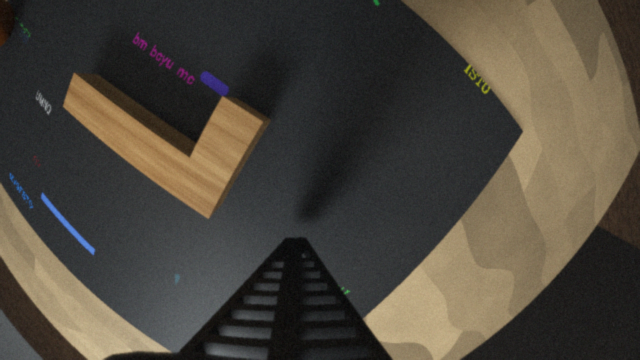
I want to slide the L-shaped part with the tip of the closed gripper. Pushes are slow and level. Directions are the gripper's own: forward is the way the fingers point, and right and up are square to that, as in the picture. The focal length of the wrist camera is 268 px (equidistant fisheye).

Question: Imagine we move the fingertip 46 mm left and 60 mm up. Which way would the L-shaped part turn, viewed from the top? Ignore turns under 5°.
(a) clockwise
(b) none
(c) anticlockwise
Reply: c

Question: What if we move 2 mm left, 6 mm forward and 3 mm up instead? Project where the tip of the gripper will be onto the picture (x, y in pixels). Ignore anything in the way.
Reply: (292, 231)
